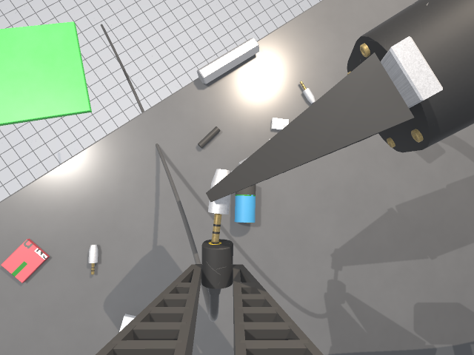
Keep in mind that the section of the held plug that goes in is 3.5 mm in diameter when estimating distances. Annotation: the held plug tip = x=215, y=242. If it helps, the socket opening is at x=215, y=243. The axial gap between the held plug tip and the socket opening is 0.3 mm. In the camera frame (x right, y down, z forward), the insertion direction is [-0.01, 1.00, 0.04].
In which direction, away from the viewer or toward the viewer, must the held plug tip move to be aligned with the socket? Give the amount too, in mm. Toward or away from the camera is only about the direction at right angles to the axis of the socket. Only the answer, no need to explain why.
0.0 mm

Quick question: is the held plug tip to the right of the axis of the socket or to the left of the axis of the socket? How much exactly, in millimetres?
0.0 mm

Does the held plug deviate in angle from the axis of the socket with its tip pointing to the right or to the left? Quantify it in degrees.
6 deg left

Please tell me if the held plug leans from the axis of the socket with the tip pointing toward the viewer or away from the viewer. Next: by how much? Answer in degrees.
6 deg toward

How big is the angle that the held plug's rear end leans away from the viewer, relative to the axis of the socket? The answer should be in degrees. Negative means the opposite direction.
6
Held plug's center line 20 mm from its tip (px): x=219, y=200
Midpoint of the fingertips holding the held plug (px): x=214, y=195
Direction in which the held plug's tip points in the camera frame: [-0.11, 0.99, -0.06]
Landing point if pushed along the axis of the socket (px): x=215, y=243
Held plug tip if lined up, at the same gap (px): x=215, y=242
